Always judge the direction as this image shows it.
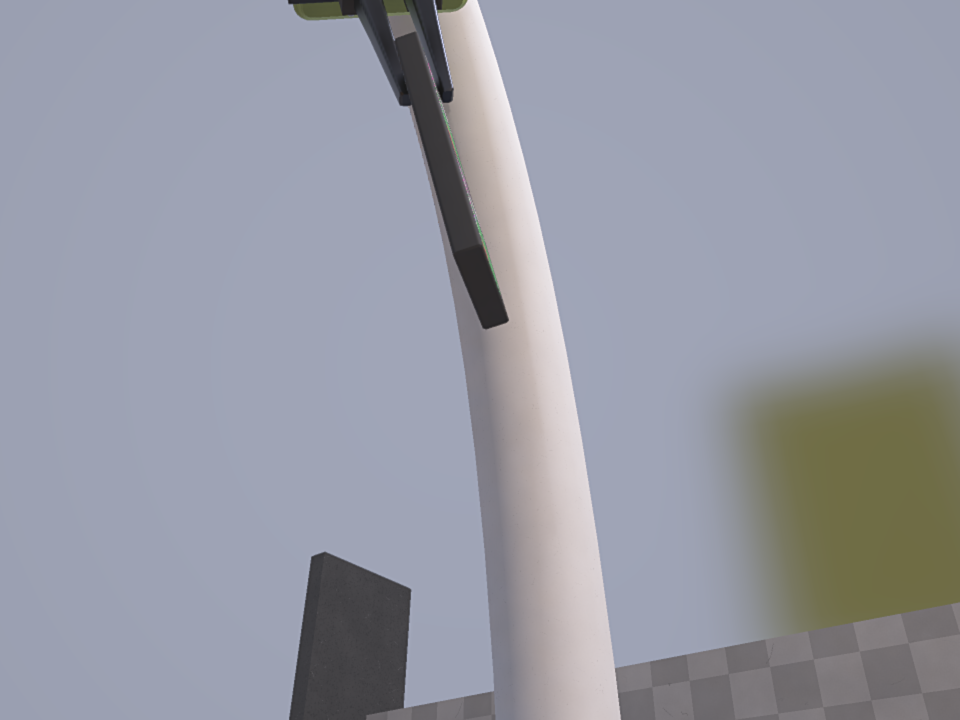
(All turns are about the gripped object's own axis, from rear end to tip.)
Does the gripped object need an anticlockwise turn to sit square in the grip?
no
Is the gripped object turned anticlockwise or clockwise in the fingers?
anticlockwise
